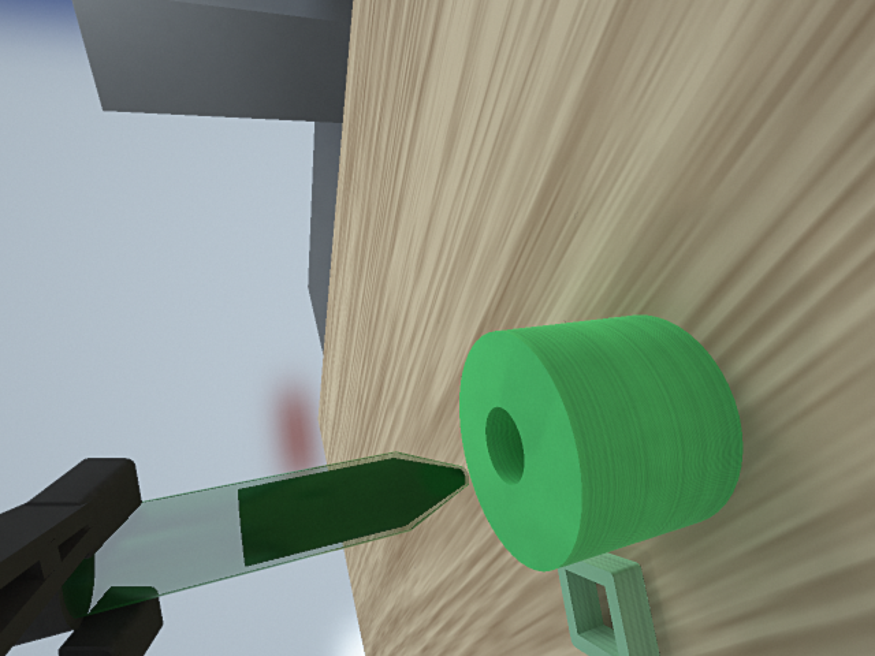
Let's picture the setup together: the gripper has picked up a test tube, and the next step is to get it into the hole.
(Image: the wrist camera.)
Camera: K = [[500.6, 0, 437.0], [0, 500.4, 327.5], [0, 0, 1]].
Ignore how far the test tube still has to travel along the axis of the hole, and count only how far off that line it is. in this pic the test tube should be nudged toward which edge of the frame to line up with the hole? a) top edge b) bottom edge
a
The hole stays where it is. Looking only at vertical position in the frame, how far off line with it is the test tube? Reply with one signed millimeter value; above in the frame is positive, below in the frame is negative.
-5.3 mm
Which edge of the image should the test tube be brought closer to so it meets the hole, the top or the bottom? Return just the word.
top
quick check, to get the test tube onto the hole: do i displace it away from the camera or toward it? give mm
toward the camera, 2.9 mm
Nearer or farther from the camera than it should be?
farther
